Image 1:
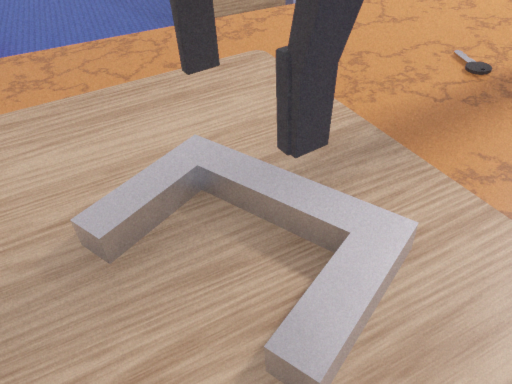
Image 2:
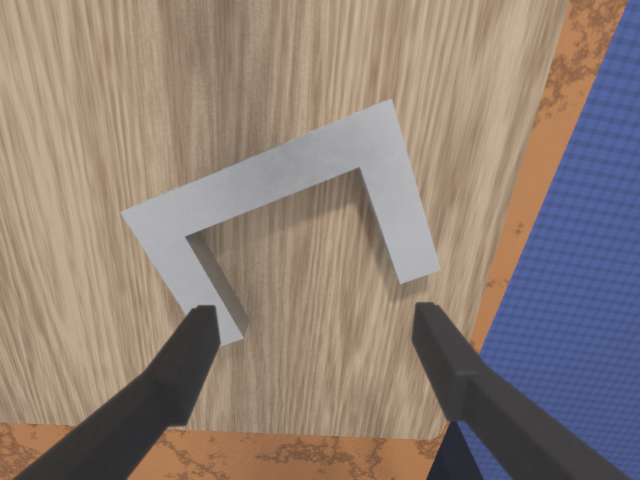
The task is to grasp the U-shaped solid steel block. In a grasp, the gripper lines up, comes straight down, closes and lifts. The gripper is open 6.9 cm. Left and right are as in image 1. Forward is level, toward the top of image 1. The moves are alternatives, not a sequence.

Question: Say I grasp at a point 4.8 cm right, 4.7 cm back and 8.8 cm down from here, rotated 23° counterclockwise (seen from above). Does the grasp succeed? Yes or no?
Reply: No

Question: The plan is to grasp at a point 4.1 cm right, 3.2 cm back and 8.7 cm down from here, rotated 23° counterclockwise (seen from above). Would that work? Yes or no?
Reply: No
